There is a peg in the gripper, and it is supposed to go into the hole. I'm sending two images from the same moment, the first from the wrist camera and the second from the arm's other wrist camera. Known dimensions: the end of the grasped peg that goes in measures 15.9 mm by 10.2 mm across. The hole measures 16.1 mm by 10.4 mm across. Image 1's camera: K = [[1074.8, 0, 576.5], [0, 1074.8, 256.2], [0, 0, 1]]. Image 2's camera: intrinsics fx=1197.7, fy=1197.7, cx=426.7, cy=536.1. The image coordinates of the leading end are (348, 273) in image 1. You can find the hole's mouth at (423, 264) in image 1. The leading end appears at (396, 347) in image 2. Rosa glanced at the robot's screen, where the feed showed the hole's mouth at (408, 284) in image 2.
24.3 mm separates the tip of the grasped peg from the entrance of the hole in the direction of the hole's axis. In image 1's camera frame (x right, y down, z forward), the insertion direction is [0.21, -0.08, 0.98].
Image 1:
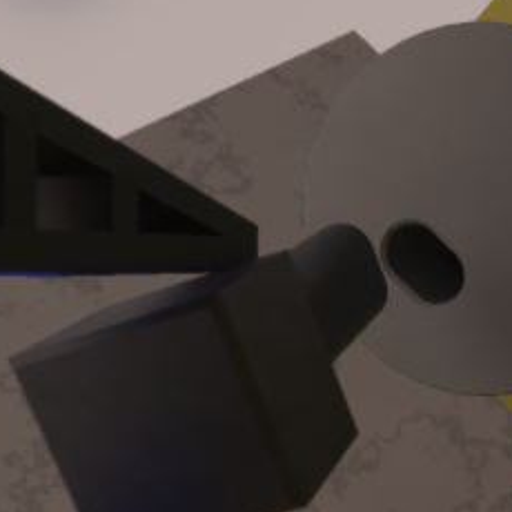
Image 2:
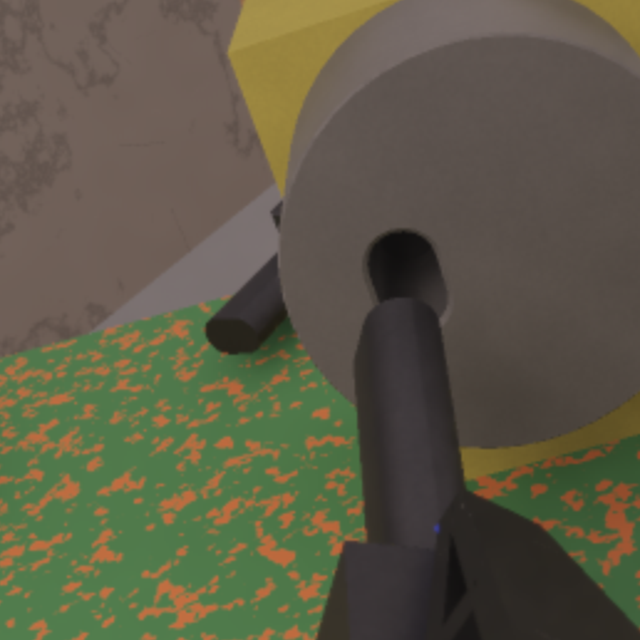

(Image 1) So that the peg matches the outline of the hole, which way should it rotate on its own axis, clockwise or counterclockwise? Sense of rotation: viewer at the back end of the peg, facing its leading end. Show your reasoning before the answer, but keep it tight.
Across its leading end, its midline runs from (330, 225) to (366, 320)
Matched to the hole, that would run from (309, 239) to (387, 306)
So it's rolled about 30° clockwise
Answer: Counterclockwise
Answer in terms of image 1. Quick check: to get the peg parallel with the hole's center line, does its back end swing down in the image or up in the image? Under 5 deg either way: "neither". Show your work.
Leading end at (348, 273)
50 mm back along its center line: (219, 381)
If it were straight, that would be at (157, 317)
The difference has a component of 76.4 px down in the image
At about 9.24 px/mm, that's 76.4 / 9.24 = 8.3 mm
Its back end leans asin(8.3 / 50) = 10° that way, so its leading end points up in the image
Answer: Up
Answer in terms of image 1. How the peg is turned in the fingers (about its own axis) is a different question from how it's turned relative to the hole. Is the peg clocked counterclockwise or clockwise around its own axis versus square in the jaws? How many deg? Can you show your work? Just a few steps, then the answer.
Across its leading end, its midline runs from (330, 225) to (366, 320)
Square in the fingers, that would run from (345, 222) to (352, 322)
So it's rolled about 17° counterclockwise
Answer: 17 deg counterclockwise
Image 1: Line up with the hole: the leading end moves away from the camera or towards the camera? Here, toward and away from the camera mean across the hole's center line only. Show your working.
Image 1: leading end at (348, 273), hole at (423, 264)
Image 2: leading end at (396, 347), hole at (408, 284)
Let g be the gap along the axis, d the offset away from image 1's camera, and s the offset downward in image 1
s ≈ -1.5 mm
In image 1 it looks 11.3 mm out along the axis: 0.35 g + 0.94 d + 0.01 s = 11.3
In image 2 it looks 7.9 mm out along the axis: 0.42 g - 0.31 d + 0.85 s = 7.9
Solving: g = 24.1 mm, d = 3.1 mm
Answer: Towards
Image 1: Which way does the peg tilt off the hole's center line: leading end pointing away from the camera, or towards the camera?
Away
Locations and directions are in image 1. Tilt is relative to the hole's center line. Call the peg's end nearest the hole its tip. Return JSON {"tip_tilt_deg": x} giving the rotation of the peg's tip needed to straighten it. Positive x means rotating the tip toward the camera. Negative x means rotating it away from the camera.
{"tip_tilt_deg": 6}
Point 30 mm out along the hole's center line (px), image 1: (353, 282)
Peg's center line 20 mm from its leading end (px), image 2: (408, 451)
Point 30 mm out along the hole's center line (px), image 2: (416, 383)
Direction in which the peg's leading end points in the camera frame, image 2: [-0.09, -0.73, 0.68]
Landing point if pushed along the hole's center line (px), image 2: (392, 270)
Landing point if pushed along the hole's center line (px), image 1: (406, 259)
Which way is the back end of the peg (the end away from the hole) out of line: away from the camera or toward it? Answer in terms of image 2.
Away from the camera
